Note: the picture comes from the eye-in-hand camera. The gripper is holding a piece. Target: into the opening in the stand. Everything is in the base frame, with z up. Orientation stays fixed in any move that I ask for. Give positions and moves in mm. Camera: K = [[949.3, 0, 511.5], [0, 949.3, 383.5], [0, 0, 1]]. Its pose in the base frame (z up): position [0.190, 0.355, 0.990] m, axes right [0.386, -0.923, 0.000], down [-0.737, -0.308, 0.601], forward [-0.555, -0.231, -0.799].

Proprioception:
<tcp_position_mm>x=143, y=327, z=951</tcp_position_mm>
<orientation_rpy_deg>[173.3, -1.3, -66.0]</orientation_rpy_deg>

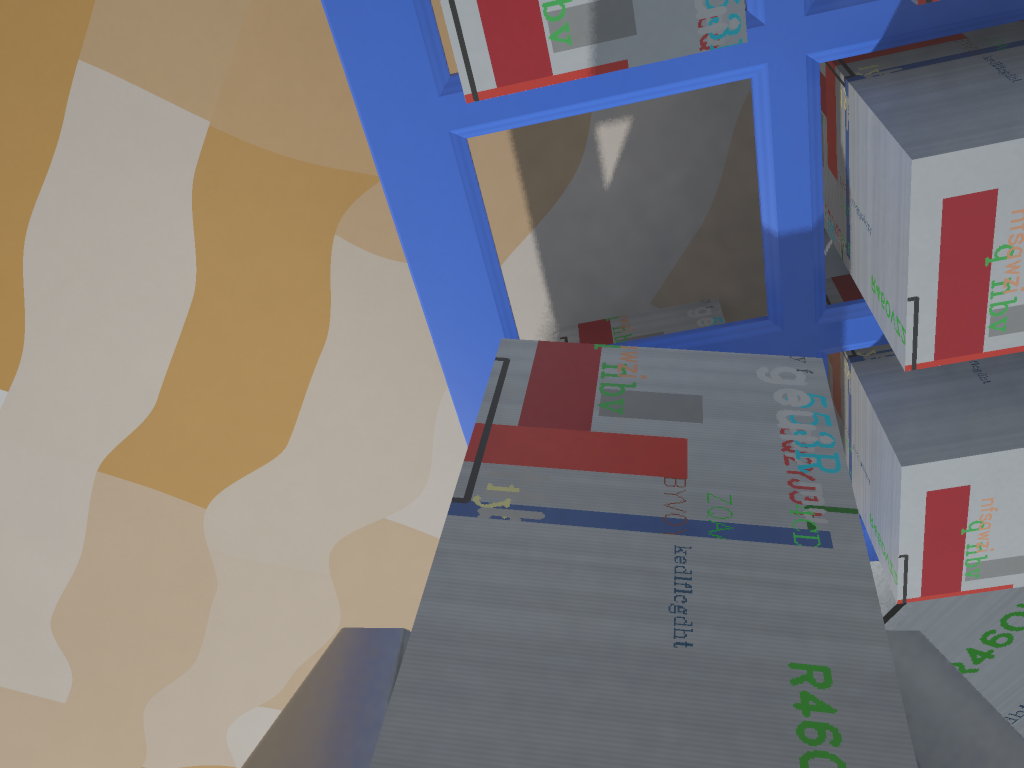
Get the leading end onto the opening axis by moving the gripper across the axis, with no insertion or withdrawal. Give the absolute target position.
x=145, y=325, z=951
